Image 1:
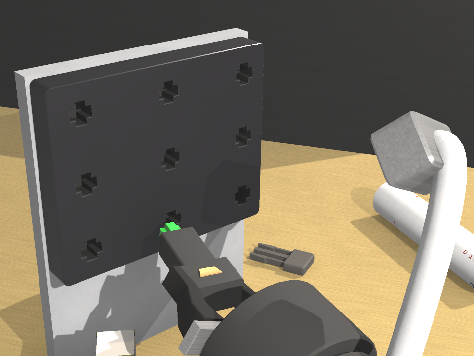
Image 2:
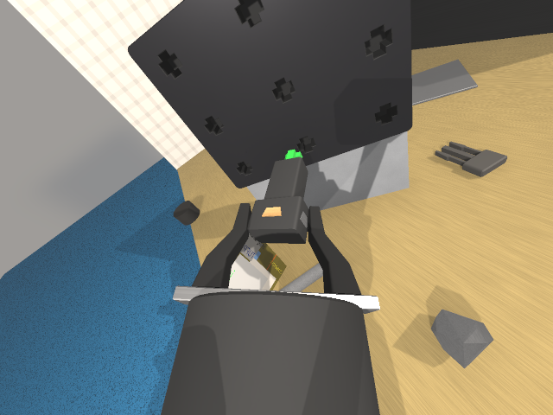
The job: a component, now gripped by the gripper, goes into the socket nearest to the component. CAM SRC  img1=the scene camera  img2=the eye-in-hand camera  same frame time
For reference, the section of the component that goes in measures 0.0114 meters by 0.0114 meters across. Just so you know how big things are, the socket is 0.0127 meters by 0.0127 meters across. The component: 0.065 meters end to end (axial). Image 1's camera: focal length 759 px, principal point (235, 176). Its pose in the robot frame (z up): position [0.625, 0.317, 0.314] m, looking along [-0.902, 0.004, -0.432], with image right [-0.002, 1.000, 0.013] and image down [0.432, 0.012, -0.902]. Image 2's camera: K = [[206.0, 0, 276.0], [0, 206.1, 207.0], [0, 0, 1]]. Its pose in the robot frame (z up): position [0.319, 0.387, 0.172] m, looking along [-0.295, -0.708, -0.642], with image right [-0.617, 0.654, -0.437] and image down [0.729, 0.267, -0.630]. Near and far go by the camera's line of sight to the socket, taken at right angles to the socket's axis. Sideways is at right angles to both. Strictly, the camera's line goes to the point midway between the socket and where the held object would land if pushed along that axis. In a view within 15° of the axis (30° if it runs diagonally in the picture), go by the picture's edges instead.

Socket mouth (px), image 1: (172, 220)
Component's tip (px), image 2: (294, 155)
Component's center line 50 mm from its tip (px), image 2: (280, 214)
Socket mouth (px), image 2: (306, 145)
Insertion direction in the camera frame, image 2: [0.06, -0.73, 0.68]
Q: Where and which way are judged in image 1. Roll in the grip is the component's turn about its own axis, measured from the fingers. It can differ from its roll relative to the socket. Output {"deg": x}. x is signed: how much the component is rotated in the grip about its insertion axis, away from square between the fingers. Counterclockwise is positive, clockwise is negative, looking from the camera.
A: {"deg": 26}
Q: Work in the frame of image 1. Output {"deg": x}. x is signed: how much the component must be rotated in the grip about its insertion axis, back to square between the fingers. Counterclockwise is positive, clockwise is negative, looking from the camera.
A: {"deg": -26}
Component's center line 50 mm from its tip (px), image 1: (204, 281)
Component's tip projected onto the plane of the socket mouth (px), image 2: (294, 148)
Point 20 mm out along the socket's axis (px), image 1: (192, 233)
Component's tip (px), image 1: (168, 230)
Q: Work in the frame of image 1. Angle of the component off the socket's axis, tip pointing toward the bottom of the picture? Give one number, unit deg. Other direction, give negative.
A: -13
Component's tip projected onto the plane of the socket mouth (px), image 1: (159, 224)
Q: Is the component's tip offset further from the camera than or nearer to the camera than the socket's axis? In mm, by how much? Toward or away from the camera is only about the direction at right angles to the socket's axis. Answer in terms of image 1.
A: Nearer, 7 mm
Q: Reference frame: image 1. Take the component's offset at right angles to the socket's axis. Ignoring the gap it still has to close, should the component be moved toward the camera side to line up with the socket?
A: No
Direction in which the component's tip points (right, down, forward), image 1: [-0.44, -0.49, 0.75]
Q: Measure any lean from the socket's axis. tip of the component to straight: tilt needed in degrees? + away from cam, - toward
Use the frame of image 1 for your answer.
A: -4°
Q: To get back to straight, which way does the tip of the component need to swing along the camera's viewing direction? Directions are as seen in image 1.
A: Toward the camera
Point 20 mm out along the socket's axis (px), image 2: (307, 160)
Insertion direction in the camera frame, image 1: [-0.63, -0.34, 0.70]
